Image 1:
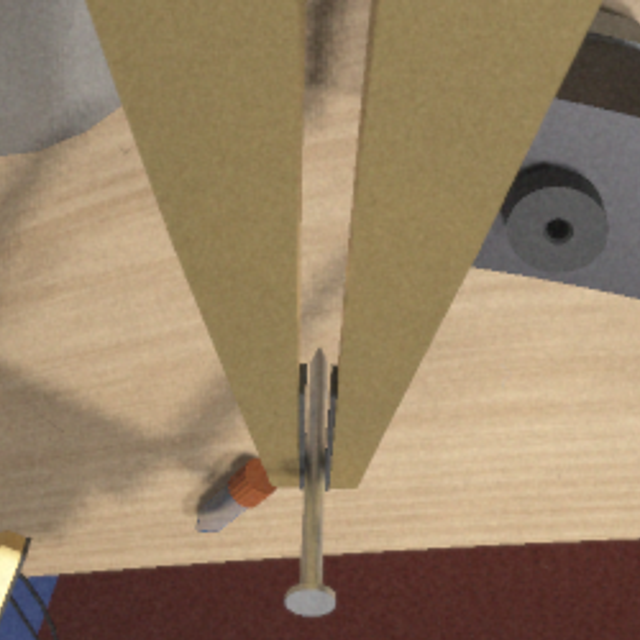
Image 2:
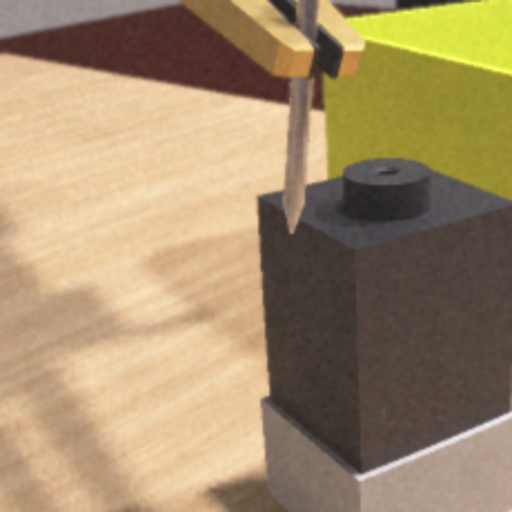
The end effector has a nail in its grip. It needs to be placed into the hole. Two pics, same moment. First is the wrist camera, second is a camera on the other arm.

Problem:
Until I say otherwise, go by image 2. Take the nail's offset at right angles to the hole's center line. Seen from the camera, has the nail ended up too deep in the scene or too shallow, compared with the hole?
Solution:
Too shallow
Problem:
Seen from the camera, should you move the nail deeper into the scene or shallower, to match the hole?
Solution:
Deeper
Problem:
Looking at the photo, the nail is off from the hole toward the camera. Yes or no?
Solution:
Yes
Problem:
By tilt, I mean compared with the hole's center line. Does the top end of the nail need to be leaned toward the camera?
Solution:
Yes
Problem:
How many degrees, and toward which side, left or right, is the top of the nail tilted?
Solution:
6 degrees, right
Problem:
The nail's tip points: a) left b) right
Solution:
a
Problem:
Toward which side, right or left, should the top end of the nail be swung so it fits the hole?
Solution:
left
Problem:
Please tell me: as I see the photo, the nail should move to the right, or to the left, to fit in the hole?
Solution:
To the right
